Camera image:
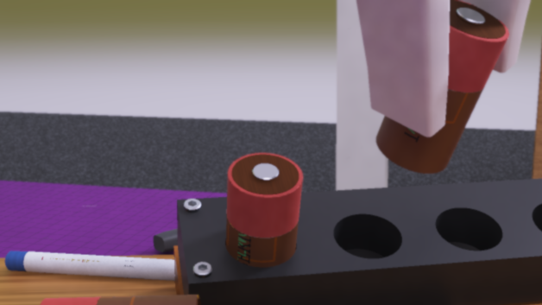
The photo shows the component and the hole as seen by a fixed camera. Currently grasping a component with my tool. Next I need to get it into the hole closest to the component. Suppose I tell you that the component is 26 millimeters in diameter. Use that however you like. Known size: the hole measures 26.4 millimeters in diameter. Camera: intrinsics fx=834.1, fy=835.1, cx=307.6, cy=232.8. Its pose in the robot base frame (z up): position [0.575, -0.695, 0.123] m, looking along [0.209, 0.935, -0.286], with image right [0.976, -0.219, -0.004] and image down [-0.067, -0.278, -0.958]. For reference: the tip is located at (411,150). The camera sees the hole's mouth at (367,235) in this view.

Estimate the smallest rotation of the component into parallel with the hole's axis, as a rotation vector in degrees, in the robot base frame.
[-2, -10, -5]

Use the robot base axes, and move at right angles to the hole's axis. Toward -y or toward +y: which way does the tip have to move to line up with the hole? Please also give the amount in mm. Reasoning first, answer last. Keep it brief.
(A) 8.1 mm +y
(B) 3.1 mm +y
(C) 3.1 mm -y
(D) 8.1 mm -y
Move to the right ≈ -9.9 mm, along [0.93, -0.35, -0.15]
Move further from the camera ≈ 5.5 mm, along [0.38, 0.85, 0.37]
y: -9.9 × -0.35 + 5.5 × 0.85 = 8.1 mm
Final answer: A

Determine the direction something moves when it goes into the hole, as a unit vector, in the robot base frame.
[0.00, 0.41, -0.91]

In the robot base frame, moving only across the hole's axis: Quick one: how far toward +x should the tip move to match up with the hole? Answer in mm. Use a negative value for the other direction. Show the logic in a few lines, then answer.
Move to the right ≈ -9.9 mm, along [0.93, -0.35, -0.15]
Move further from the camera ≈ 5.5 mm, along [0.38, 0.85, 0.37]
x: -9.9 × 0.93 + 5.5 × 0.38 = -7.1 mm
Final answer: -7.1

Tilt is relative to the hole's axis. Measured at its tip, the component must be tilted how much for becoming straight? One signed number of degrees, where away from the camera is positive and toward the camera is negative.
+3°

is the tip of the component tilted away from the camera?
no

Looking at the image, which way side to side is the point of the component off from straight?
Left

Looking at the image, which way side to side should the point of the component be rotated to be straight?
Right

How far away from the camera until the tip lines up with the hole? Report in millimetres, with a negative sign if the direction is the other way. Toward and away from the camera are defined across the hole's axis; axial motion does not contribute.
+5.5

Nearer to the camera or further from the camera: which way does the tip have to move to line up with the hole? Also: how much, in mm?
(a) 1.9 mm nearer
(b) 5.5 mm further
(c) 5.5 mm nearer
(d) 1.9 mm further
b

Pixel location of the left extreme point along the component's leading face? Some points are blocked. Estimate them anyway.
(375,138)

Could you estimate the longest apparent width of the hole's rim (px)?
69

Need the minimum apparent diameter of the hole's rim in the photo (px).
44

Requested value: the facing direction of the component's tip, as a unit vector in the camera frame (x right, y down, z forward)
[-0.28, 0.74, 0.61]

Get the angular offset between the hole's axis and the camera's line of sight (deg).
51

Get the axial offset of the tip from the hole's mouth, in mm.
44.7

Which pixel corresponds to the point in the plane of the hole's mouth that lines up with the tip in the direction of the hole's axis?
(391,249)

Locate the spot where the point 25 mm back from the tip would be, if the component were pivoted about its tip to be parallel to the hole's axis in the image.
(424,86)
